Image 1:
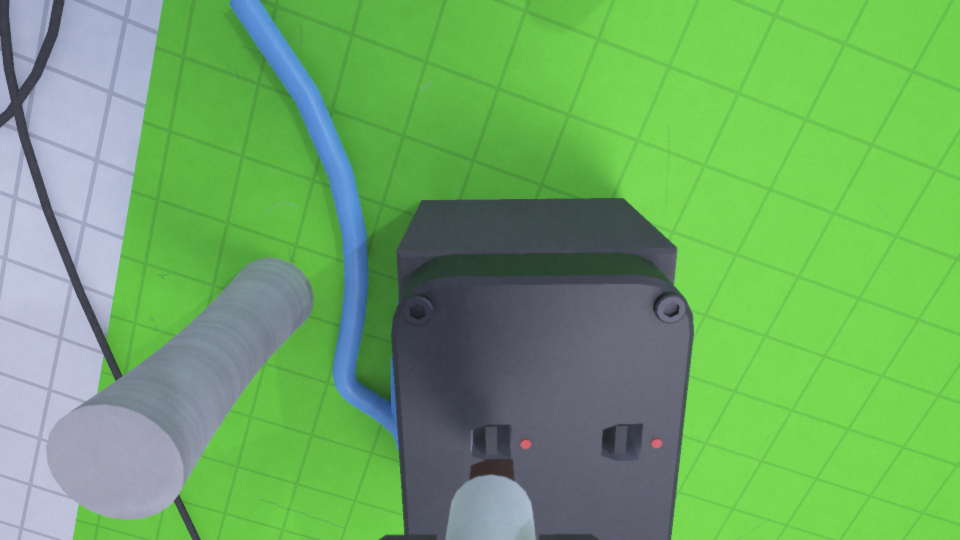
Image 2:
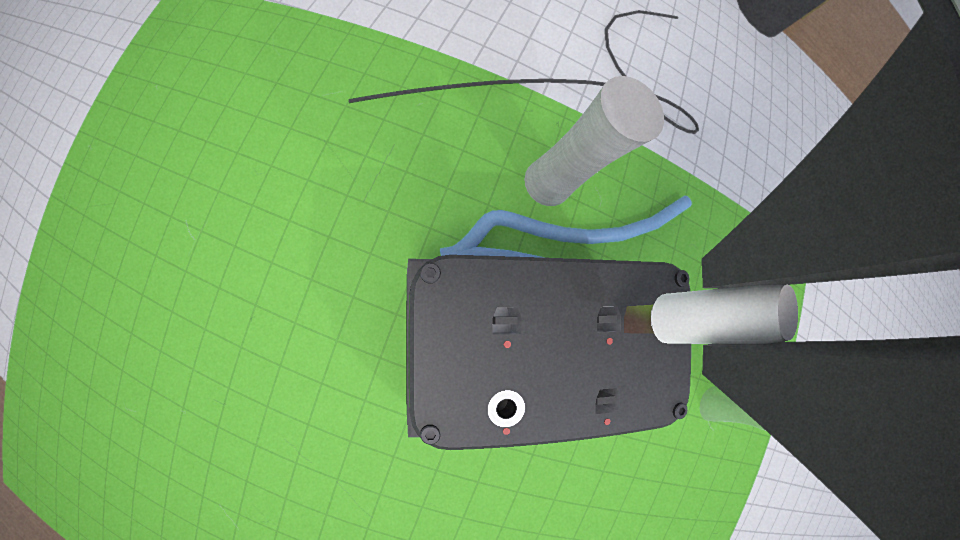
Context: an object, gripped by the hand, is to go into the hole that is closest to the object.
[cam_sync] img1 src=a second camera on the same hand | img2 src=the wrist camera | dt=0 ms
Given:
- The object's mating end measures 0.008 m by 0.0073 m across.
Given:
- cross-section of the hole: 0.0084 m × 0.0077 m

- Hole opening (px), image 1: (491, 443)
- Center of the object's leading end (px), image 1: (491, 480)
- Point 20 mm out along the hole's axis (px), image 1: (492, 516)
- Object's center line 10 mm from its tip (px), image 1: (491, 508)
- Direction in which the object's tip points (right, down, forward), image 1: [0.03, -0.08, 1.00]
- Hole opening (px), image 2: (609, 319)
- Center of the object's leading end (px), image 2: (633, 319)
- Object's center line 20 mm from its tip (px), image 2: (690, 317)
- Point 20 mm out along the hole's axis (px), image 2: (645, 319)
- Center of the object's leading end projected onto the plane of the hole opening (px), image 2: (612, 319)
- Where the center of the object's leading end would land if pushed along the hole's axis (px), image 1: (491, 438)
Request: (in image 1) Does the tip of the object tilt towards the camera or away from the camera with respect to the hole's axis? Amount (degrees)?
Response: 14° away
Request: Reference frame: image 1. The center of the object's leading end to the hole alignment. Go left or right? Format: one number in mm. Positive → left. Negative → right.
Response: 0.0
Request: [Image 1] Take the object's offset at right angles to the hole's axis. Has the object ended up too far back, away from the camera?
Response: No
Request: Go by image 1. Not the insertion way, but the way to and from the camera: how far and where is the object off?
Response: 1.0 mm too close to the camera
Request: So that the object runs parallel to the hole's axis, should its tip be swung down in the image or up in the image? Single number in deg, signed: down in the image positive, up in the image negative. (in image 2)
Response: -2
